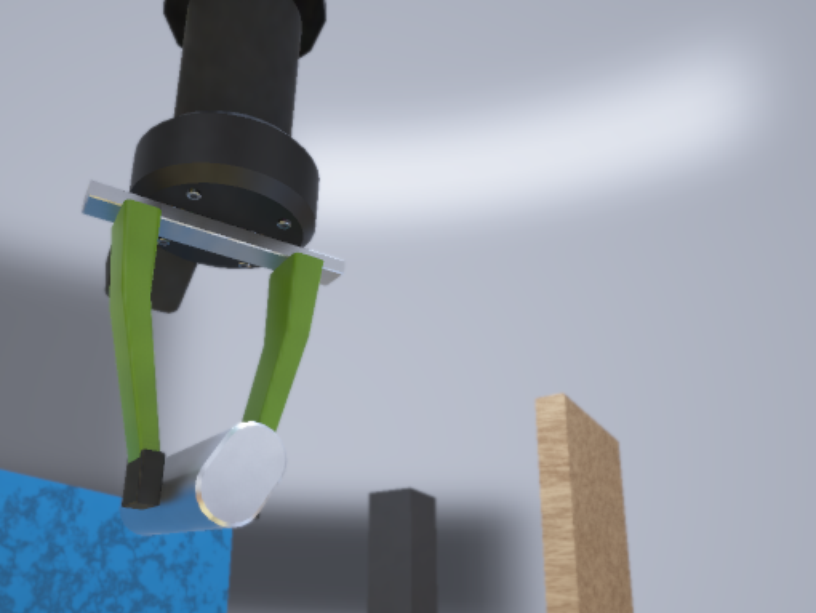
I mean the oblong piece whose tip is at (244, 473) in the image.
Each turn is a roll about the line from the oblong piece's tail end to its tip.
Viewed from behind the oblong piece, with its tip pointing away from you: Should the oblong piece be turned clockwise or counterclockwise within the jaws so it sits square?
clockwise
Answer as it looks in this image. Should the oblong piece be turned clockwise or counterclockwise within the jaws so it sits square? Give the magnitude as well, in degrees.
31 deg counterclockwise
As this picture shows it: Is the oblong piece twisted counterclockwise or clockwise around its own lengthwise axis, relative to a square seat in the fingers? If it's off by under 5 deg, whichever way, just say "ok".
clockwise
